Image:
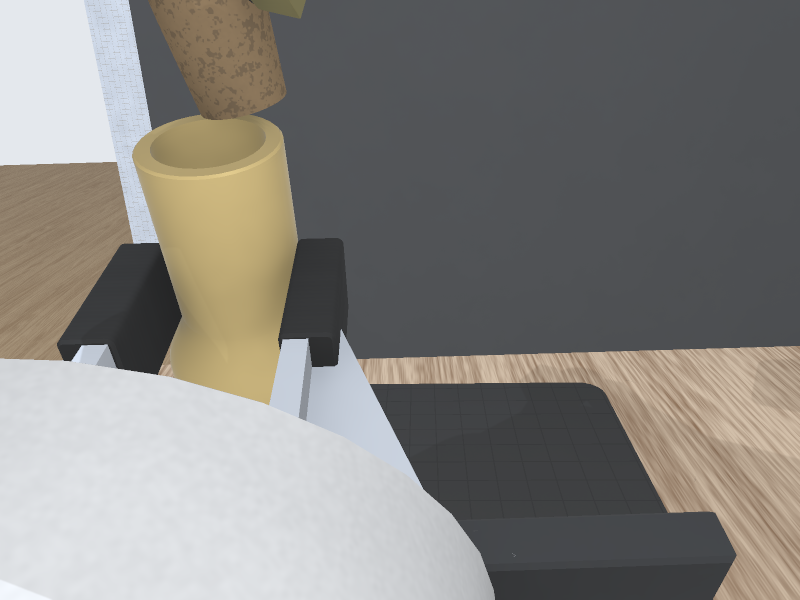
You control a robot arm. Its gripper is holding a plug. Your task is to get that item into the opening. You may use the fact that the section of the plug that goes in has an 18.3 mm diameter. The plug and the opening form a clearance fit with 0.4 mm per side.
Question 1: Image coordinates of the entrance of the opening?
[208, 141]
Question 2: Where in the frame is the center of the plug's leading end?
[244, 102]
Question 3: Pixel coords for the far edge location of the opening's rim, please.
[205, 119]
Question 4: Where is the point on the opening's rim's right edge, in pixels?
[265, 134]
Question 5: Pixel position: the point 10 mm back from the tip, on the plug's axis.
[224, 45]
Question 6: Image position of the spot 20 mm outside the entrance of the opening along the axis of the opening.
[180, 15]
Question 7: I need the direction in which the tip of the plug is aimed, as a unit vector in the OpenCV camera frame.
[0.18, 0.79, 0.59]
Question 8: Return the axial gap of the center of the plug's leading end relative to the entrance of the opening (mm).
2
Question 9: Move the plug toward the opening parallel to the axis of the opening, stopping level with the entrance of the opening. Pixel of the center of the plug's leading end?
[245, 110]
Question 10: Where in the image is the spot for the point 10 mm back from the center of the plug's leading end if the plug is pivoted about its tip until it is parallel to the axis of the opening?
[233, 45]
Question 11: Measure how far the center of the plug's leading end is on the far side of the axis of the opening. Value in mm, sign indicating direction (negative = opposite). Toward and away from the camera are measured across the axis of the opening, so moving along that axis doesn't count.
11
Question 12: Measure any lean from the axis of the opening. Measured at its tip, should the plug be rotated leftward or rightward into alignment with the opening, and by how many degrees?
Leftward, 9°
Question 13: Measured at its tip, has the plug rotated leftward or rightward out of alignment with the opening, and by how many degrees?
Rightward, 9°
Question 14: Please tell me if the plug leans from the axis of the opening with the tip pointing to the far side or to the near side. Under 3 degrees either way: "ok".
Near side
